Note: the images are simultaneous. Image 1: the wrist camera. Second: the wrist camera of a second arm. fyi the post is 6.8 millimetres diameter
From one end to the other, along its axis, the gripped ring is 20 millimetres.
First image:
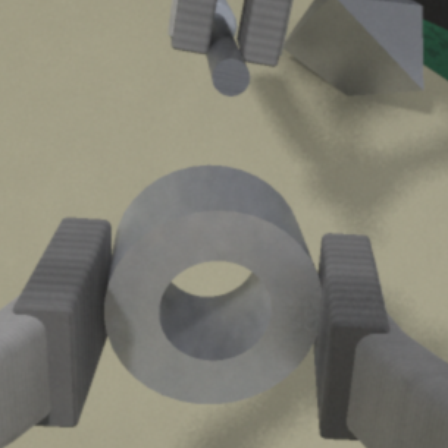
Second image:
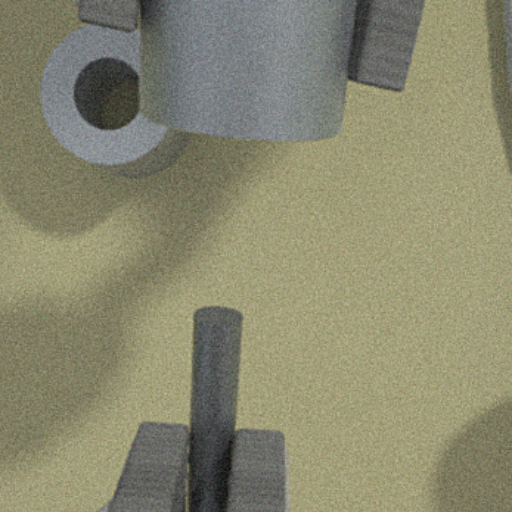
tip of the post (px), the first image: (231, 77)
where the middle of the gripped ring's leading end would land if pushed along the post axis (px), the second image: (234, 258)
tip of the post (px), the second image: (218, 315)
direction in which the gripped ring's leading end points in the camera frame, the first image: [-0.15, -0.36, 0.92]
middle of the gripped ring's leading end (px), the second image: (242, 120)
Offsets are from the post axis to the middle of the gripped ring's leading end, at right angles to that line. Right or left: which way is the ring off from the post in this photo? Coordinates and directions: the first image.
It's off to the left.
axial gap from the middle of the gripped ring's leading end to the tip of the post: 21.9 mm
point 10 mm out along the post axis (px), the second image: (222, 245)
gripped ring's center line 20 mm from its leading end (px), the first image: (215, 311)
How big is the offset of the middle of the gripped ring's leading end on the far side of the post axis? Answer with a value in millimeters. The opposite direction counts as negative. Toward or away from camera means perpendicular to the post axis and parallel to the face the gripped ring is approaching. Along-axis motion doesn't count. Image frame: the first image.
23.0
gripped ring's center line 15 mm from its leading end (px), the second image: (248, 13)
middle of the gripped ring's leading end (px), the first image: (209, 253)
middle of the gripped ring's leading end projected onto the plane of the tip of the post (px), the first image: (203, 206)
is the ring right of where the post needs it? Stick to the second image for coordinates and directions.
yes
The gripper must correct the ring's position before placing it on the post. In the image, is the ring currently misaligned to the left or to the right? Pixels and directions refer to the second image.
To the right
